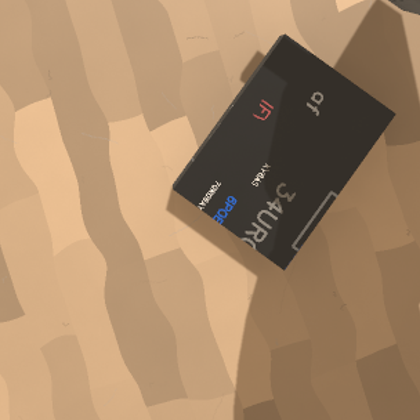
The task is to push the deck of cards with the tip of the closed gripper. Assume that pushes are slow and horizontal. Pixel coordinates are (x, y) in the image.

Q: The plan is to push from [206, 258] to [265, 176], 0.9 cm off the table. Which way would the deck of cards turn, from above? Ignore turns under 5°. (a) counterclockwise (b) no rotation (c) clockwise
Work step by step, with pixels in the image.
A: In the image, it goes mostly up.
The center of mass is at [281, 150].
The push's line passes through the center of mass.
Pushing up, through the center of mass, slides it with almost no turn.
Answer: b
